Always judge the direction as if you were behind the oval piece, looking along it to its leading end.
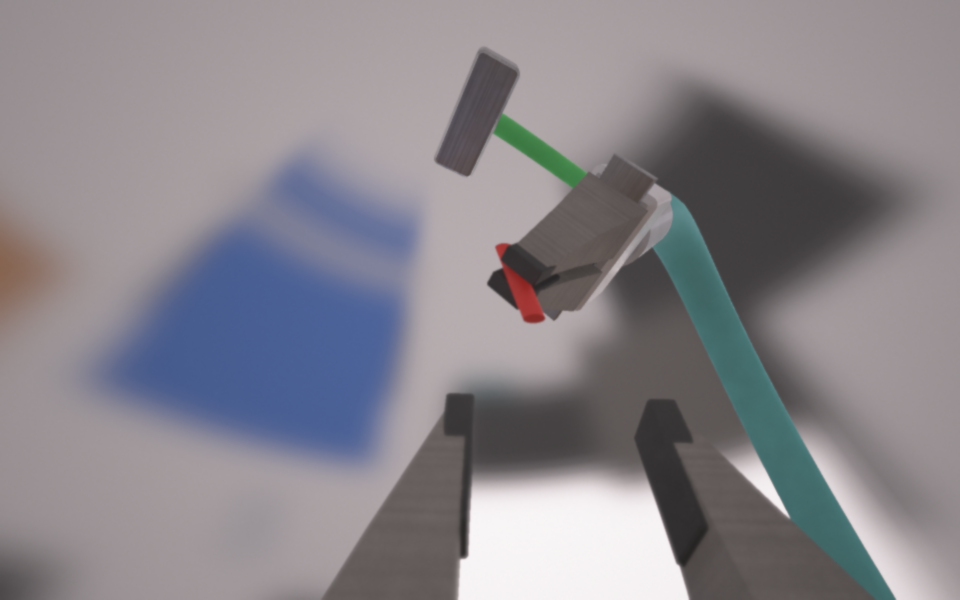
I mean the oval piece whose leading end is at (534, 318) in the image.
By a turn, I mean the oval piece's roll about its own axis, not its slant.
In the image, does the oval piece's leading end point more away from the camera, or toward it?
Toward

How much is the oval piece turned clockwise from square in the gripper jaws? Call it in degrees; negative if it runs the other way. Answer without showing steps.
10

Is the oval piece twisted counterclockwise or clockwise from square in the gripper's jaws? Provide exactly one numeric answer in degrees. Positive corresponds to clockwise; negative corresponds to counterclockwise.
10
